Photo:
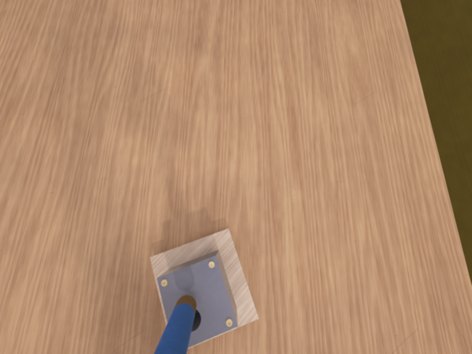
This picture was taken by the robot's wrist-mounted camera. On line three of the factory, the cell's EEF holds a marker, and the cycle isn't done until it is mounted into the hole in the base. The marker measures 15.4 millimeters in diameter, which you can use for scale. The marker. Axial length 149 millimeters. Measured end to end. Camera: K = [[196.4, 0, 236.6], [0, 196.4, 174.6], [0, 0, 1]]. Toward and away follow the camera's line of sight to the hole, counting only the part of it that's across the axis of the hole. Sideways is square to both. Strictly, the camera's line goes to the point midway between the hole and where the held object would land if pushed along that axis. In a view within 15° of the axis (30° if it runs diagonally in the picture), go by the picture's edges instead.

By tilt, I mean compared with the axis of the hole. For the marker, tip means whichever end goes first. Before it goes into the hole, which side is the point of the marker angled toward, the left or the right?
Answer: It's angled toward the left.
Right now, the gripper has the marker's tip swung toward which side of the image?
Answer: Left
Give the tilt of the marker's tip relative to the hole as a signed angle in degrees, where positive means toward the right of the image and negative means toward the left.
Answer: -5°
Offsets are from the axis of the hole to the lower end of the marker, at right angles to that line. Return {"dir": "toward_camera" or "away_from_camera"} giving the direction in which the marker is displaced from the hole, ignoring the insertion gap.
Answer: {"dir": "toward_camera"}
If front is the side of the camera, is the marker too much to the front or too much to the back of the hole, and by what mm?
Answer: Too much to the front, 13 mm.
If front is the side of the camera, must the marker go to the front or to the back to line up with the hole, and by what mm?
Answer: To the back, 13 mm.
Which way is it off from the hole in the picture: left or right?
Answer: Left
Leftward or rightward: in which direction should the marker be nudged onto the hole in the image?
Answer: Rightward
